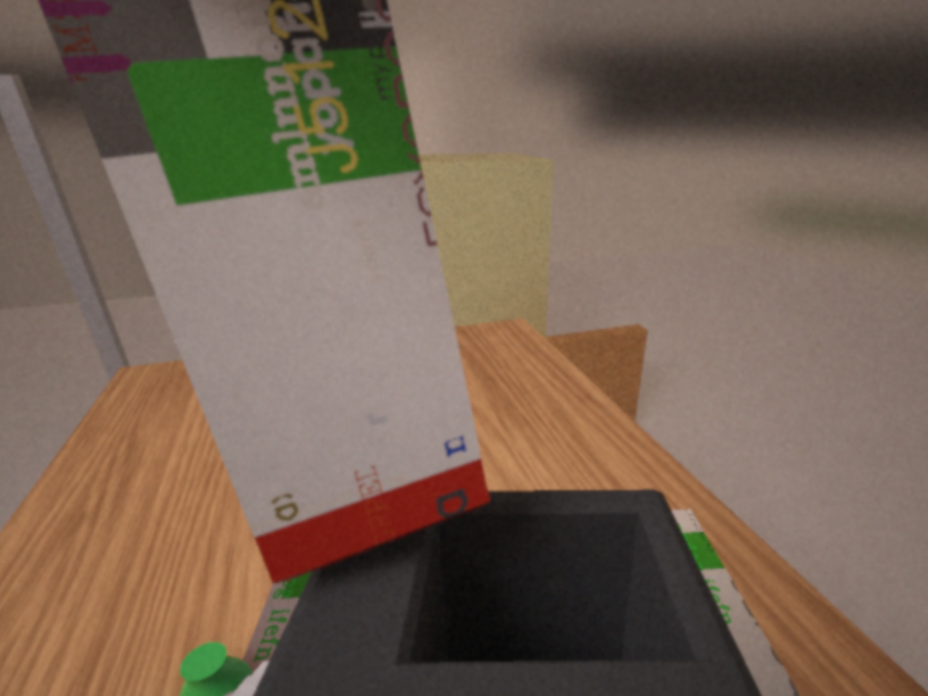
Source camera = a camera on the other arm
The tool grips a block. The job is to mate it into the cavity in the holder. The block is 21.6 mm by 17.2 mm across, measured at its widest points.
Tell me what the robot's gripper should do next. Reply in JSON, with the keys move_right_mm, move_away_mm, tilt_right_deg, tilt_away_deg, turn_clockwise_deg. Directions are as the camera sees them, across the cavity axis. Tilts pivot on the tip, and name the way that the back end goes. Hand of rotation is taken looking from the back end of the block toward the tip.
{"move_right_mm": 17.5, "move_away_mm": -9.6, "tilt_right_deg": 9, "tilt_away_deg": -4, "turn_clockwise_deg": 23}

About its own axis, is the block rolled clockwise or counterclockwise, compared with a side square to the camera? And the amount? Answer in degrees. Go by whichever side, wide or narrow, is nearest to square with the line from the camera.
1° counterclockwise

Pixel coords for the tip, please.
(377, 506)

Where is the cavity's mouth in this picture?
(544, 567)

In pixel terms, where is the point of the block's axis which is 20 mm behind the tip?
(327, 337)

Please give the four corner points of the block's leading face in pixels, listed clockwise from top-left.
(285, 505), (441, 452), (480, 507), (286, 581)

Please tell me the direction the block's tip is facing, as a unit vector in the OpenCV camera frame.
[0.16, 0.93, 0.34]

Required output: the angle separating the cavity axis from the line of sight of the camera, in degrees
47

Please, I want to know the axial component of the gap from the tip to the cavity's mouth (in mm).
2.2

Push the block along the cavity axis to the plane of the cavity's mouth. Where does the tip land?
(379, 522)
